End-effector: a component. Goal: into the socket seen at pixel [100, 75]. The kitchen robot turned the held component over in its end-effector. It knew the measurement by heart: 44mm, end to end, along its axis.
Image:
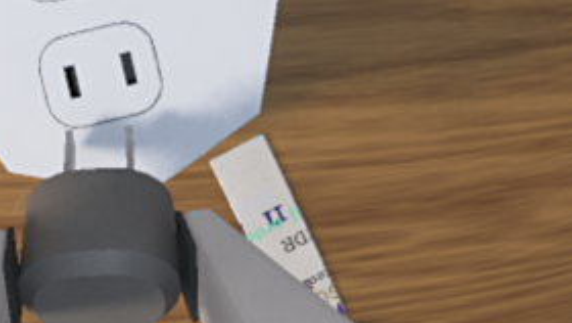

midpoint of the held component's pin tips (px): [100, 136]
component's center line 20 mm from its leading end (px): [99, 205]
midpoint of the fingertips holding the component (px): [97, 255]
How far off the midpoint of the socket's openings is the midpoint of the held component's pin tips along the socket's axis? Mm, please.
Hard to tell from nearly end-on: roughly 0 to 16 mm. A side view would settle it.
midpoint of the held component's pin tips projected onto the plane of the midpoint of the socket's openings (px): [100, 134]
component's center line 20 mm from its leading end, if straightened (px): [96, 152]
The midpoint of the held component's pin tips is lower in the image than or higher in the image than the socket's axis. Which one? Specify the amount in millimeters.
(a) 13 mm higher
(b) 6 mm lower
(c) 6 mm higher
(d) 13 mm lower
d
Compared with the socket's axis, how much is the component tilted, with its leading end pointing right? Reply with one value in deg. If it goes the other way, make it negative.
-1.6
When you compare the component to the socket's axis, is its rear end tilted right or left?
right
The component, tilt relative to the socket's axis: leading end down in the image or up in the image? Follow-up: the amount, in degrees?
34.2° up
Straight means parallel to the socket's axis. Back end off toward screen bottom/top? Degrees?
Toward screen bottom, 34.2°
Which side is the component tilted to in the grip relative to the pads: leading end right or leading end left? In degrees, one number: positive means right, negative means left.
5.5
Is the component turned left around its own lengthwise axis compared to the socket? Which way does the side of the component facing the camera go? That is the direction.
no
